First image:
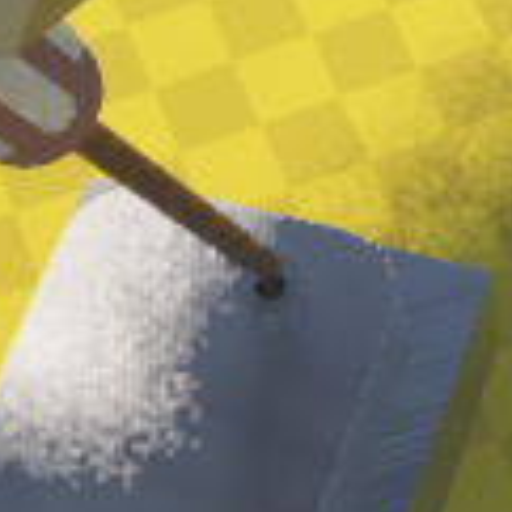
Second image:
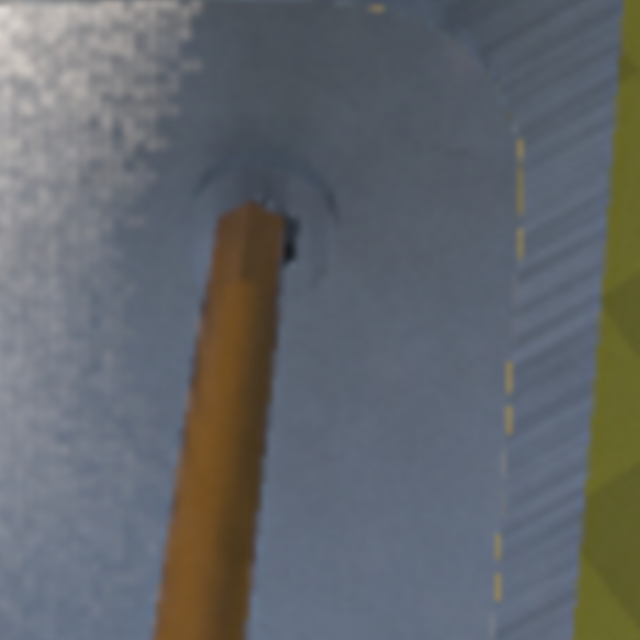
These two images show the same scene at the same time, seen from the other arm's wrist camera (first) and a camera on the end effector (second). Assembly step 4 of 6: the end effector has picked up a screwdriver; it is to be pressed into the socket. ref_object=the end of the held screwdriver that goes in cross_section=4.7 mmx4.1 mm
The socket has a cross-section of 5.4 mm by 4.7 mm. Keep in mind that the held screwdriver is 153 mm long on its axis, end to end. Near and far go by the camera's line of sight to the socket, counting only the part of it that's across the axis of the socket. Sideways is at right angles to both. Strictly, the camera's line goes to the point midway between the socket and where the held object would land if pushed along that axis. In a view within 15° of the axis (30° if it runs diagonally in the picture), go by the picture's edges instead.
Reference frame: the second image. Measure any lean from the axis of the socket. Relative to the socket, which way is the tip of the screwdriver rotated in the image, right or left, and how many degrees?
Right, 2 degrees
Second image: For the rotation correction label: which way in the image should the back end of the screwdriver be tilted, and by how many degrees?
Right, 2°
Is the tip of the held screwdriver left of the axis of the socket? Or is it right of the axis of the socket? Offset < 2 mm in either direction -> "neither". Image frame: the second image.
neither
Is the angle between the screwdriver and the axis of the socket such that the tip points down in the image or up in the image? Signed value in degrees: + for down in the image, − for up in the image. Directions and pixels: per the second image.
-18
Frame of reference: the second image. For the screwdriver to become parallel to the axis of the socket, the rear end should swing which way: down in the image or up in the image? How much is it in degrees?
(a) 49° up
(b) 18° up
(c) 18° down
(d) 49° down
b
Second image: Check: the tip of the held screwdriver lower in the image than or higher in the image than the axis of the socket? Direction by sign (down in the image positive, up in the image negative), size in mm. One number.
-1.4
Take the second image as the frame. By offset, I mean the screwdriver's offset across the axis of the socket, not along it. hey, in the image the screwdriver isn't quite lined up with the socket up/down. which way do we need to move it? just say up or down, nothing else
down
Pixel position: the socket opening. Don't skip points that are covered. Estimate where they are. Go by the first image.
(270, 284)
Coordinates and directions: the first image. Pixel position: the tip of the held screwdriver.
(268, 267)
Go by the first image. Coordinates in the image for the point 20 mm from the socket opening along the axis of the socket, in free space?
(247, 215)
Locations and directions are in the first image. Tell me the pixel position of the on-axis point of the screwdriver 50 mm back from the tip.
(150, 182)
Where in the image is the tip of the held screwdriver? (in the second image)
(251, 229)
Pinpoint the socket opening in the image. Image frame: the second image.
(259, 239)
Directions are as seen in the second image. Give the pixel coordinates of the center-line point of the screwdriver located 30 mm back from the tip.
(214, 515)
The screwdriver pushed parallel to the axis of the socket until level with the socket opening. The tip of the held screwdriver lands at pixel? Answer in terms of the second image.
(252, 219)
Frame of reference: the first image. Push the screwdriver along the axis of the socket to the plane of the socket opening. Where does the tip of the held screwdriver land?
(271, 276)
